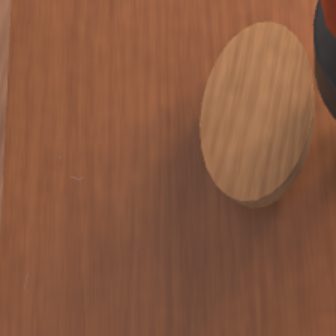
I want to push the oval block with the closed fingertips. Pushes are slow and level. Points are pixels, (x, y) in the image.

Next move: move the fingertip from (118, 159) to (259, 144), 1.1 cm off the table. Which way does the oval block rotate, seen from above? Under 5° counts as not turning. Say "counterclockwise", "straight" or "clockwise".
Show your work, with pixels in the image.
In the image, it goes mostly right.
The center of mass is at (260, 117). Projected to the push's height, it's at (262, 121).
The push's line passes below the center of mass.
Pushing right, below the center of mass, turns it counterclockwise.
Answer: counterclockwise
